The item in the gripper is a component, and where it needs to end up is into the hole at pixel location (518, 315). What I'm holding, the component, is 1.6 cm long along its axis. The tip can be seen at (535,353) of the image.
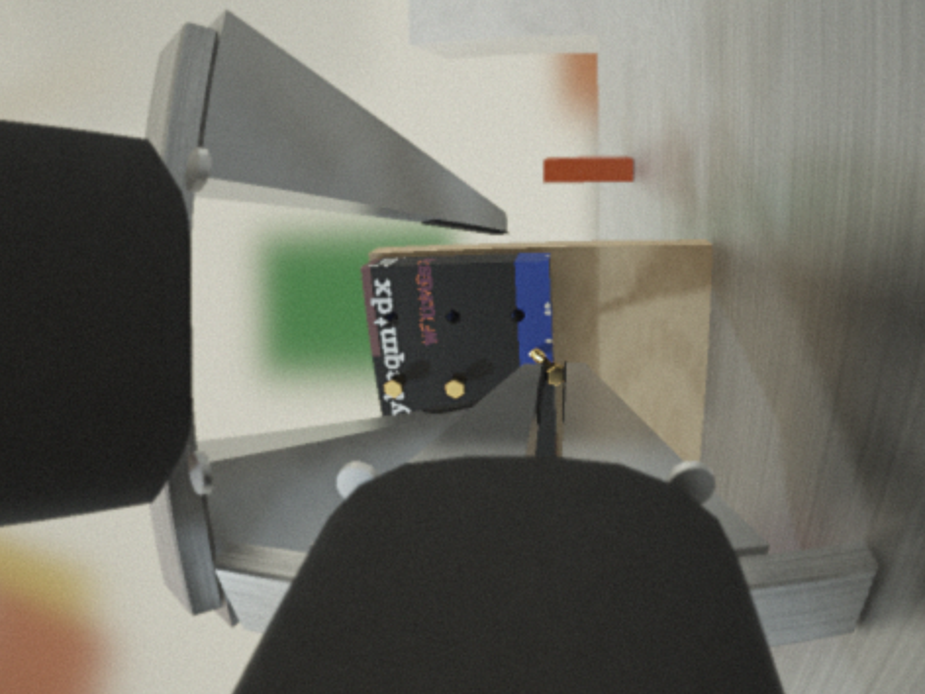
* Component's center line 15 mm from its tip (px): (554,373)
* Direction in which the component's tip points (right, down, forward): [-0.38, -0.26, 0.89]
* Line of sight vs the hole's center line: 18°
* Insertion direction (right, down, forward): [-0.01, -0.30, 0.96]
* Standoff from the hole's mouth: 0.7 mm
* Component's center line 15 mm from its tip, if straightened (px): (531,376)
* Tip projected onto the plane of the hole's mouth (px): (535,352)

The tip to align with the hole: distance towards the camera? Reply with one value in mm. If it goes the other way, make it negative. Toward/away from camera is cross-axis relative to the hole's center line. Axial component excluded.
8.7

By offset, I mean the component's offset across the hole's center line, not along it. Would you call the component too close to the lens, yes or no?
No

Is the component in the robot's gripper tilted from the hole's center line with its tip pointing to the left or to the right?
Left

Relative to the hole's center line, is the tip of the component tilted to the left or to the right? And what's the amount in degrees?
Left, 21°

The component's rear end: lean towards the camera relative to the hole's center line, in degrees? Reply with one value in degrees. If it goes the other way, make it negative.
7
